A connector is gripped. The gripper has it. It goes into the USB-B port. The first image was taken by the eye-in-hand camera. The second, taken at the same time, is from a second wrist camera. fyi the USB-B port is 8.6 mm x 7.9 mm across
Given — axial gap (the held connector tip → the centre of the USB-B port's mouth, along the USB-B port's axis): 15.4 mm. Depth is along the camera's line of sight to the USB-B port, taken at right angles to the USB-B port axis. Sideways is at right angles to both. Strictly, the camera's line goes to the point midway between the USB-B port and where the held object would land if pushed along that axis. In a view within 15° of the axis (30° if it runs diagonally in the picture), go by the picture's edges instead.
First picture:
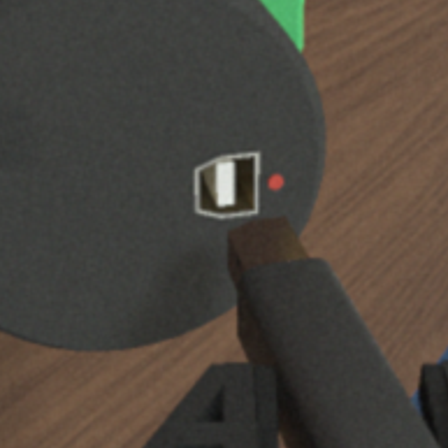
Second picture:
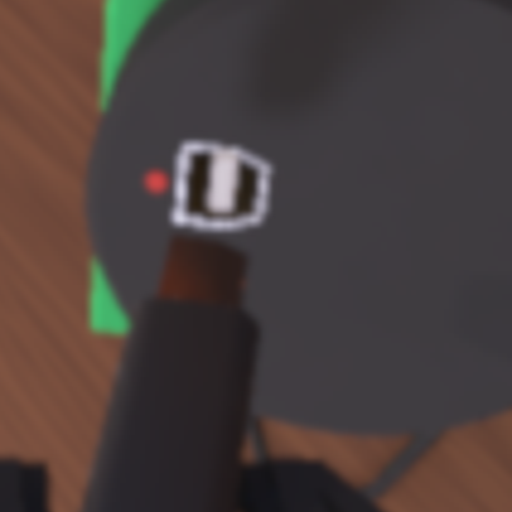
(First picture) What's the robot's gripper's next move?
It's lined up and straight, so push it straight in.
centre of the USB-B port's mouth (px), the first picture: (226, 186)
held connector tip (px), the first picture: (255, 246)
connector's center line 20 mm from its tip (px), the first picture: (303, 340)
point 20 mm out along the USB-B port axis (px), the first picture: (267, 265)
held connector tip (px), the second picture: (207, 272)
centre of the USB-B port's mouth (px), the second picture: (221, 188)
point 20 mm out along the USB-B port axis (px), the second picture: (199, 300)
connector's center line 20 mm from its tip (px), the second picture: (181, 407)
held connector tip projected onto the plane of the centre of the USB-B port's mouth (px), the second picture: (223, 187)
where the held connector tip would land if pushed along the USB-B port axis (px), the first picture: (225, 187)
